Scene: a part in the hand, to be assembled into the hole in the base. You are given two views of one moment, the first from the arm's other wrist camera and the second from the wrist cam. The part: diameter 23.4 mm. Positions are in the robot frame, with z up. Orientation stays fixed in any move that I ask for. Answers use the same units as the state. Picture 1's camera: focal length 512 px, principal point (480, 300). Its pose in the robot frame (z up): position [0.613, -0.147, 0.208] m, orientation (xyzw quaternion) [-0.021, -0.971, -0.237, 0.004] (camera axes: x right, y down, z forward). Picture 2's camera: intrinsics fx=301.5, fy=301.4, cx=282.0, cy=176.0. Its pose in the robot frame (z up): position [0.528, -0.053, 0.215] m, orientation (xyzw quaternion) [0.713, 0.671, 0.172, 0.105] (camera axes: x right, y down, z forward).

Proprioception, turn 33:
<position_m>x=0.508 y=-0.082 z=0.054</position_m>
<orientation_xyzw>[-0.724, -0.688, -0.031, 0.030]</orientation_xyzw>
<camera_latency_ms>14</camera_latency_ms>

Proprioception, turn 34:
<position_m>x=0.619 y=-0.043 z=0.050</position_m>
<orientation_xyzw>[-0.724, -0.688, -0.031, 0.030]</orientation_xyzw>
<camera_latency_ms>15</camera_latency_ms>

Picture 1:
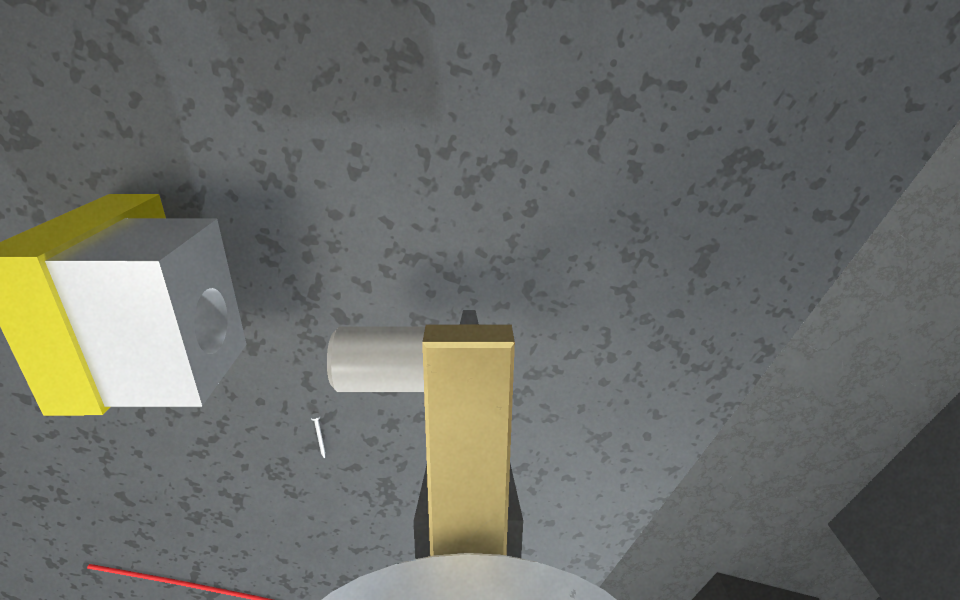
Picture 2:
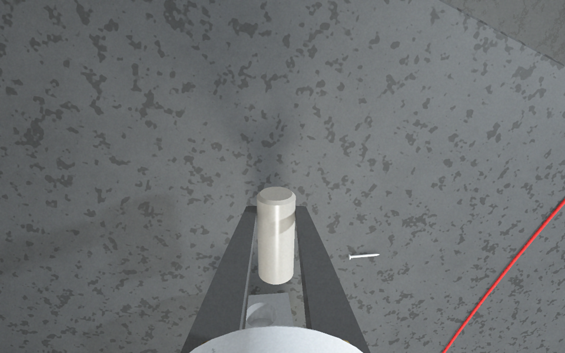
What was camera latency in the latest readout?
15 ms
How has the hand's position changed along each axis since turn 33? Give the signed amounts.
x=0.111 y=0.039 z=-0.004
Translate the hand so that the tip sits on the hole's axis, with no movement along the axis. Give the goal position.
x=0.618 y=-0.053 z=0.041
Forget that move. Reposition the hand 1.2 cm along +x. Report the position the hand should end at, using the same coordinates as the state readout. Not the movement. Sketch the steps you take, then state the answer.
Now at x=0.619 y=-0.043 z=0.050
Move by x=0.012 y=0.000 z=0.000
x: 0.619 + 0.012 = 0.631
y: -0.043 + 0.000 = -0.043
z: 0.050 + 0.000 = 0.050
Answer: x=0.631 y=-0.043 z=0.050
